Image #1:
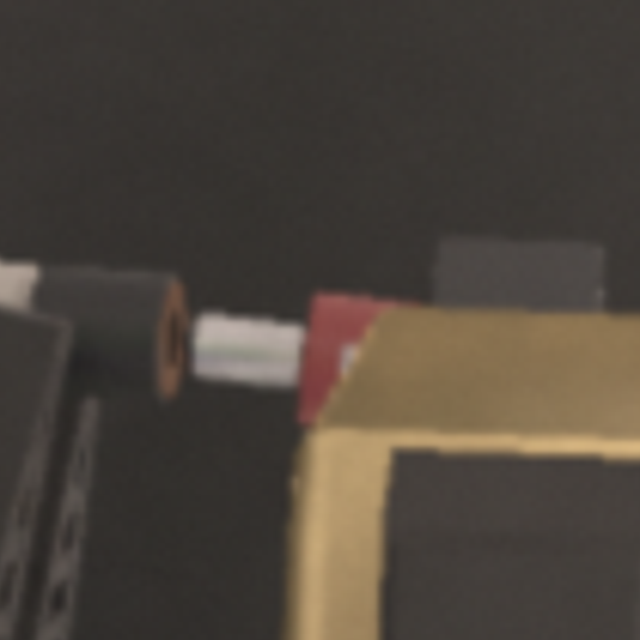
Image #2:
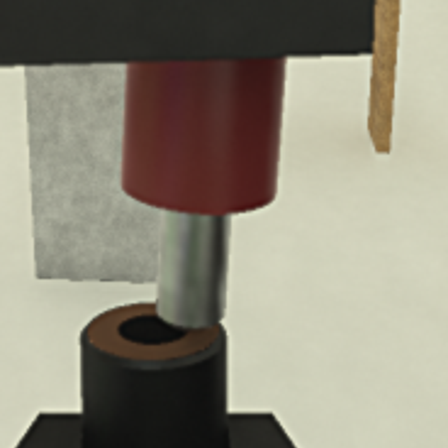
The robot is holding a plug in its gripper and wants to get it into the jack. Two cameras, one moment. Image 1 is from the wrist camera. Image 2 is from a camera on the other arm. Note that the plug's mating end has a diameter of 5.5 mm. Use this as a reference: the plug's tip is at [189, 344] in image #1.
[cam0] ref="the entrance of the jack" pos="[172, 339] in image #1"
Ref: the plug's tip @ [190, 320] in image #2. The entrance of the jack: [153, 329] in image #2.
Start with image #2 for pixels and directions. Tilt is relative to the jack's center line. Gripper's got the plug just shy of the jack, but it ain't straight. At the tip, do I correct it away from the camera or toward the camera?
Toward
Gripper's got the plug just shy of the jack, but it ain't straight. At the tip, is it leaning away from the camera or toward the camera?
Away
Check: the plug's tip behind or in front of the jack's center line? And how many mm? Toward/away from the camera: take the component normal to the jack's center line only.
in front, 0.7 mm
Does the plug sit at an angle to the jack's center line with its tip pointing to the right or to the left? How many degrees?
left, 4 deg
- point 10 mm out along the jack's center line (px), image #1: [282, 345]
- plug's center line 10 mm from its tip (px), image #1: [298, 357]
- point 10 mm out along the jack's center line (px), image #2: [151, 206]
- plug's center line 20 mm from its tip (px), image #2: [205, 71]
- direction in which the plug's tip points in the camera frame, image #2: [-0.05, 0.99, 0.16]
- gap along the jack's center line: 1.0 mm
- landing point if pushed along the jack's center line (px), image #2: [190, 332]
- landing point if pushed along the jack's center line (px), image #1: [178, 343]
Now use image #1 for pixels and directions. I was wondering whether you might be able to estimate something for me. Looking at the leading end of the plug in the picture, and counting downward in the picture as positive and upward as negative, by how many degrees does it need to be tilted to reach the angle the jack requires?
+3°
